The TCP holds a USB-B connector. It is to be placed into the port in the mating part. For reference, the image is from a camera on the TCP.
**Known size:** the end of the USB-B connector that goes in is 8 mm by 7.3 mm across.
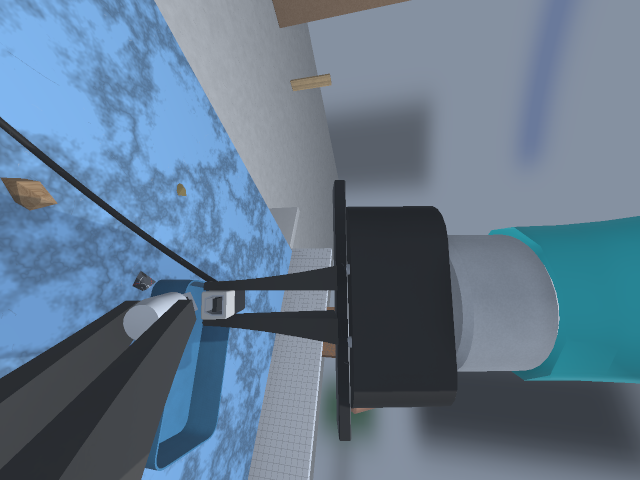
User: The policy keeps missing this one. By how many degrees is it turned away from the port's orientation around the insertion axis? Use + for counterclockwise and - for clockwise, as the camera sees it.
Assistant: 24°
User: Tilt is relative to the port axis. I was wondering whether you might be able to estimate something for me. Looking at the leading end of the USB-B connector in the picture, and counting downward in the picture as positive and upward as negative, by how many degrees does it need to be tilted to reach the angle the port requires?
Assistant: +4°
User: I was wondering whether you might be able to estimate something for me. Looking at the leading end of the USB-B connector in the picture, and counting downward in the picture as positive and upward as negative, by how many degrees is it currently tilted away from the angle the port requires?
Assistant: -4°
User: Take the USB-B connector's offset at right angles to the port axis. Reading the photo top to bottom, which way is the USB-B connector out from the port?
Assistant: Toward the top
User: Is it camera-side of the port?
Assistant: No.
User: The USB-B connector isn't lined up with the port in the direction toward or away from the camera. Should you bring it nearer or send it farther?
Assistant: Nearer
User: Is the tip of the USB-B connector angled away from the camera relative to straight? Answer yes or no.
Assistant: yes
